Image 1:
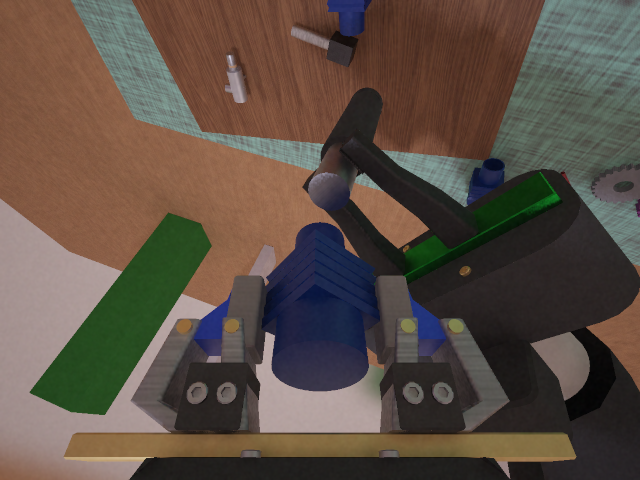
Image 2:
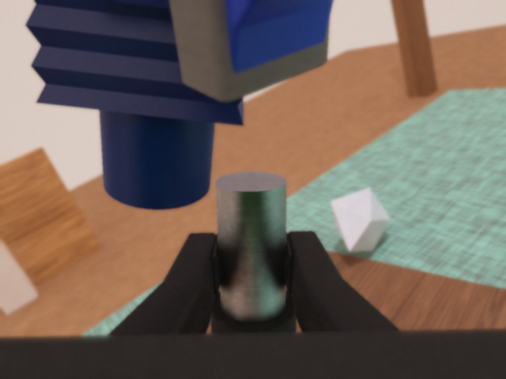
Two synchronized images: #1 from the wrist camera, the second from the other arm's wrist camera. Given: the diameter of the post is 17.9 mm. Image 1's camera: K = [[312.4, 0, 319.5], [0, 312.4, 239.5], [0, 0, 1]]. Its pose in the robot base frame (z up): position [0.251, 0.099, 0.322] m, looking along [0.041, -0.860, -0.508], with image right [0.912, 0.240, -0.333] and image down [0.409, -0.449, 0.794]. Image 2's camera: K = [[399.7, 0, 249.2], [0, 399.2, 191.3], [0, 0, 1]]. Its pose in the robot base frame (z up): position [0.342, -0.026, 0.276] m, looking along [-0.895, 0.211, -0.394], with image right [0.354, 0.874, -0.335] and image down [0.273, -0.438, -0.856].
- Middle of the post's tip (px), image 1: (328, 192)
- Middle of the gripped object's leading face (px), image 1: (319, 241)
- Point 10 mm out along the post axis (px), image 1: (323, 204)
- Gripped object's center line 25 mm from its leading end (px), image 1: (319, 281)
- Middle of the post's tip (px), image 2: (251, 180)
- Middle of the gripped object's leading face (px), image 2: (158, 183)
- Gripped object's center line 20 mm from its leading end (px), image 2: (159, 91)
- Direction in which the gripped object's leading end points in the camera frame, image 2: [-0.12, 0.87, 0.47]
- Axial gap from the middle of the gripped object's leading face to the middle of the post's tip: 4 mm
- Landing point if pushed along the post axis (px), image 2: (159, 199)
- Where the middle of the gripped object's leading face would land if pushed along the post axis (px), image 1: (321, 236)
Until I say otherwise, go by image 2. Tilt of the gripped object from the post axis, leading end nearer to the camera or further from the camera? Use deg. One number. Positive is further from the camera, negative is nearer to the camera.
11.5
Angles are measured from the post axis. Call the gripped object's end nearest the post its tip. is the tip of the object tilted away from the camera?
yes
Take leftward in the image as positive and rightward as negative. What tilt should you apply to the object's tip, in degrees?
-6.7°
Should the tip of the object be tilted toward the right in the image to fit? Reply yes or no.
yes
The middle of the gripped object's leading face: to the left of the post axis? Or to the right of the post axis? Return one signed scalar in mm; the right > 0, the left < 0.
-21
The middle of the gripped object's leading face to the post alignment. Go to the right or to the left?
Right
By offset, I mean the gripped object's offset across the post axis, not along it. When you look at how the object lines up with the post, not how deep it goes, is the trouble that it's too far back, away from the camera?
No
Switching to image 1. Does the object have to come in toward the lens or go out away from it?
in
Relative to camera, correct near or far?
Near
